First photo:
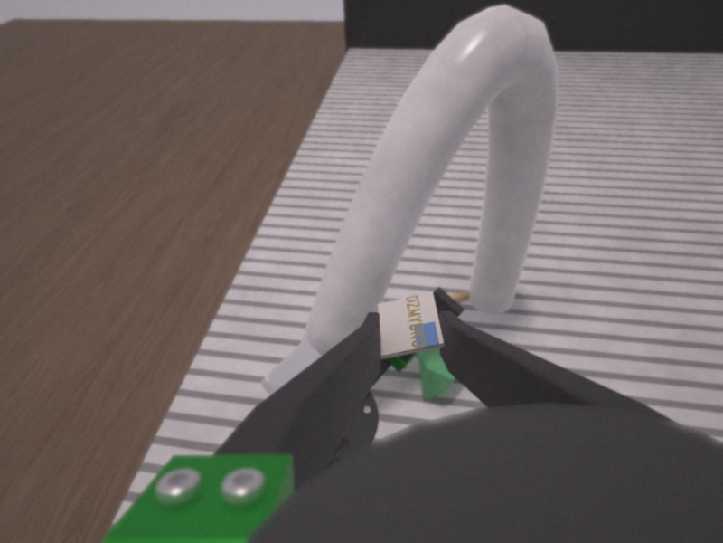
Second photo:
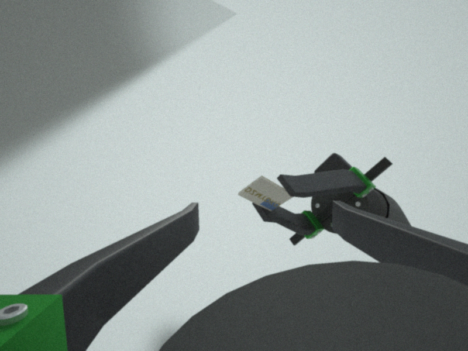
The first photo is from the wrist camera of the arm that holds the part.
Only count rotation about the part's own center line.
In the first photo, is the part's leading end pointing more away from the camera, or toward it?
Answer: Away

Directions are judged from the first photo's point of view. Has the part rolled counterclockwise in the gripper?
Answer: Yes

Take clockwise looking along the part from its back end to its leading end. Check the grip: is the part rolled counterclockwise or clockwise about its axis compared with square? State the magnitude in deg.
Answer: 14.4° counterclockwise

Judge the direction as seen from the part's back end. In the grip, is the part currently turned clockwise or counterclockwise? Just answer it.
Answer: Counterclockwise

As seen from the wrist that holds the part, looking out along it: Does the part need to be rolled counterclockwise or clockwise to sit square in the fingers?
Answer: Clockwise

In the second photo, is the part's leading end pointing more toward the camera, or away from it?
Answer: Toward
